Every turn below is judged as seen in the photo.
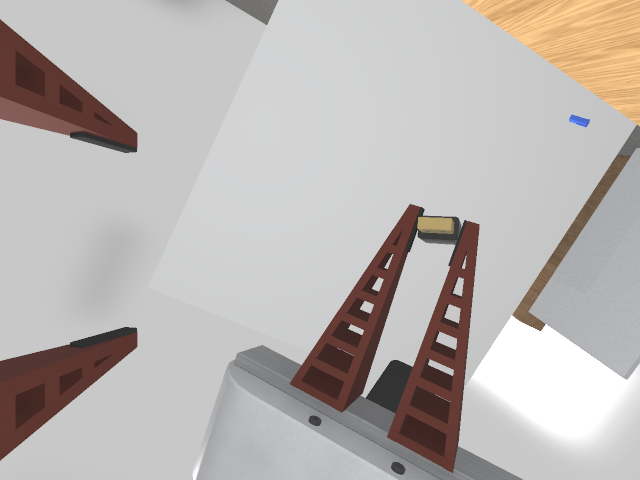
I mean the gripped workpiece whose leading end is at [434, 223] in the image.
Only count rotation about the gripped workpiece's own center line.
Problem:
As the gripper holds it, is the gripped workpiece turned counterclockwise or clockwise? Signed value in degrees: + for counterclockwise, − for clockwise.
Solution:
15
